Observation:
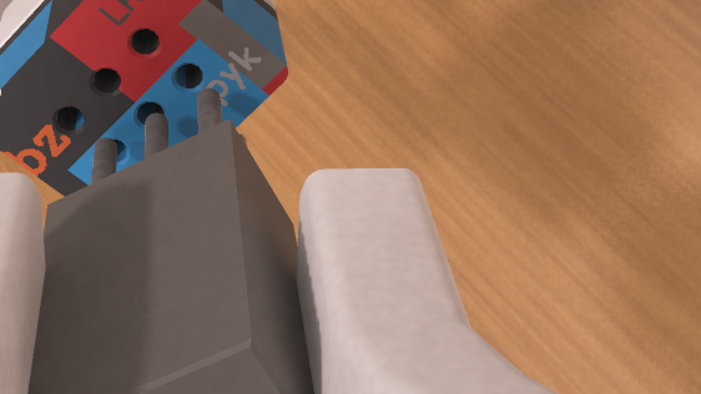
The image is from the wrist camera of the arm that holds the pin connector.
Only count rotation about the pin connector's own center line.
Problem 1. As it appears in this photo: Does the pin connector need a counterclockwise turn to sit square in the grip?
No
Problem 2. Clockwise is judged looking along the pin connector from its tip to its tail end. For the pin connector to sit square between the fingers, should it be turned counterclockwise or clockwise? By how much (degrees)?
28.1 degrees counterclockwise
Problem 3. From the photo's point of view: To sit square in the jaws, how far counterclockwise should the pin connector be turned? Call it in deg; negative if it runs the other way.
-28.1
